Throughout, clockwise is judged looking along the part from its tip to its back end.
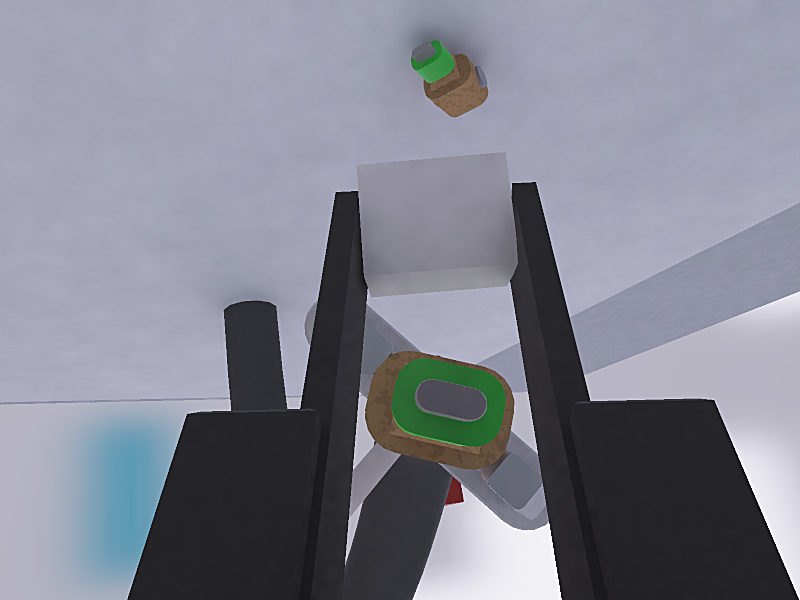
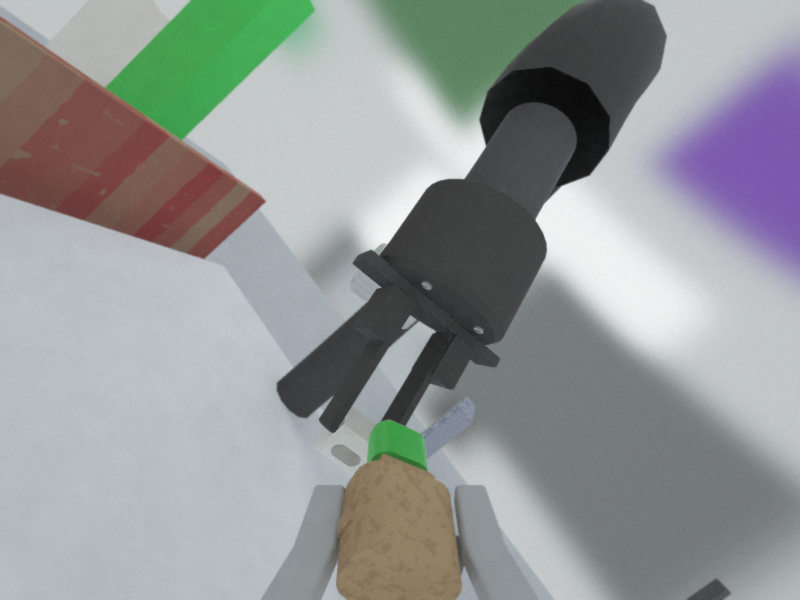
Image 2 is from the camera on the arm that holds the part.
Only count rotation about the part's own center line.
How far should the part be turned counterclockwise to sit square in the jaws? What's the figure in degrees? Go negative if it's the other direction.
-28.7
